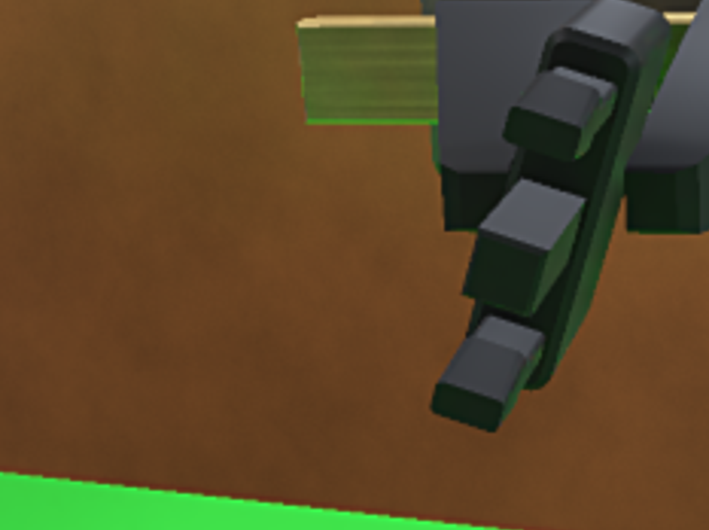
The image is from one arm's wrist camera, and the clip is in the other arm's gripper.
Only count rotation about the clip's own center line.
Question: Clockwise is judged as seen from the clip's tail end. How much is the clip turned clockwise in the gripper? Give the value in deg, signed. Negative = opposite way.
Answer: -18.3

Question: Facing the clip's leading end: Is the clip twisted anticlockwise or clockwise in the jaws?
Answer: Clockwise

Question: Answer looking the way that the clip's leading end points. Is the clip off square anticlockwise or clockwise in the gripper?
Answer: Anticlockwise

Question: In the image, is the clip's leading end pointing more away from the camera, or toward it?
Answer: Toward

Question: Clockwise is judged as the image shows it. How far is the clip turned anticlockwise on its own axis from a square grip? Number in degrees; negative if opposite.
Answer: -18.3
